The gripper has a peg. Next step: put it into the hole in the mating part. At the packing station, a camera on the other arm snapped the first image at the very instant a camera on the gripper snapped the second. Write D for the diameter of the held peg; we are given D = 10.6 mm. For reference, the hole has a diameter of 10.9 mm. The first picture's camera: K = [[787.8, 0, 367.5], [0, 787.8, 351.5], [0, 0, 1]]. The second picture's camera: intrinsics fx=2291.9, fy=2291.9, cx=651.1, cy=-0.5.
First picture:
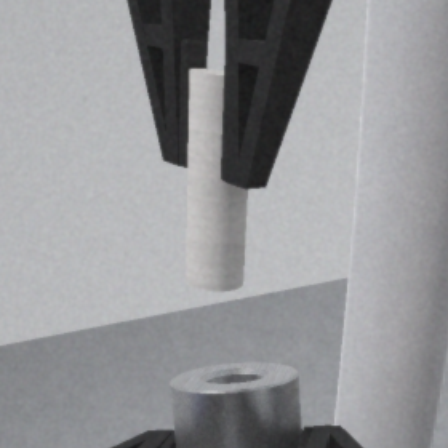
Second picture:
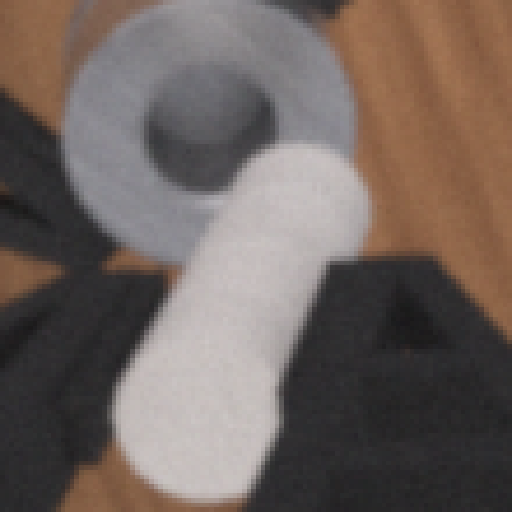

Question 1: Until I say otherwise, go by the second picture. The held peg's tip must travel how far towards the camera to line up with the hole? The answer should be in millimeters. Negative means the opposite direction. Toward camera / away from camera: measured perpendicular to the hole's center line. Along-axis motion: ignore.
+1.5
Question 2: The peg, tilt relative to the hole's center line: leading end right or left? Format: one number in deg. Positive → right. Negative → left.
+14
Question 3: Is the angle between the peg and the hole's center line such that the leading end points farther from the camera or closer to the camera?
Farther
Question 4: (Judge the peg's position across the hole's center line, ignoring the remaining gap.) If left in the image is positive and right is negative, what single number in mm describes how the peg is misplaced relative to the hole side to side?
-5.2 mm
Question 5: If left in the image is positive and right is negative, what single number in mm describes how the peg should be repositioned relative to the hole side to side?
+5.2 mm
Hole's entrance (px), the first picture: [235, 375]
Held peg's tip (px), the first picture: [214, 282]
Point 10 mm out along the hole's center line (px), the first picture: [230, 322]
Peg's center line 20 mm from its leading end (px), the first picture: [218, 174]
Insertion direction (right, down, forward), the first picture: [0.04, 0.98, 0.20]
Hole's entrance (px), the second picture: [212, 136]
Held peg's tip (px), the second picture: [299, 210]
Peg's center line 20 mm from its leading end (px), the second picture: [253, 310]
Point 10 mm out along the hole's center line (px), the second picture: [220, 177]
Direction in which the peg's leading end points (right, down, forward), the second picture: [0.00, -0.24, 0.97]
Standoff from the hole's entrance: 17.0 mm
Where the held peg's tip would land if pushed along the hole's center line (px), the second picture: [279, 137]
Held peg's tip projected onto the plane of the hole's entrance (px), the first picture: [221, 371]
